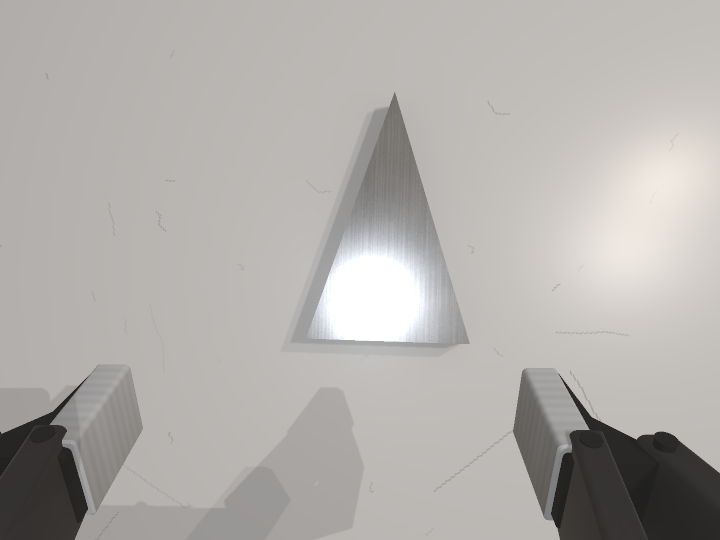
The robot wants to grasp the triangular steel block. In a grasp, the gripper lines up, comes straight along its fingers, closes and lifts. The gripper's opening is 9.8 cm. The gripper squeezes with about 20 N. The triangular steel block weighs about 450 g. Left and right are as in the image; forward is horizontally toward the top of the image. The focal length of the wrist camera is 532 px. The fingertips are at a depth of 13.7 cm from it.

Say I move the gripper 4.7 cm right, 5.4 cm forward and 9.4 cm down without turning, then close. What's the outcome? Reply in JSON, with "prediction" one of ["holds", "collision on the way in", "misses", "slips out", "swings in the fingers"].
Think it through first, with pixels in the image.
Open fingertips: [339, 245] and [560, 246]
Their height above the table: 0.6 cm
Way in: a finger hits the triangular steel block at [334, 281].
Answer: {"prediction": "collision on the way in"}

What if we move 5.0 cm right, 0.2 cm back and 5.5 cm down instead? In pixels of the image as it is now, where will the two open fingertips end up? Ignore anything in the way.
[340, 383] and [614, 385]

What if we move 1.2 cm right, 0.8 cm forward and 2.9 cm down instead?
[217, 359] and [529, 361]

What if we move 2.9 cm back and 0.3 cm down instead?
[138, 511] and [517, 515]
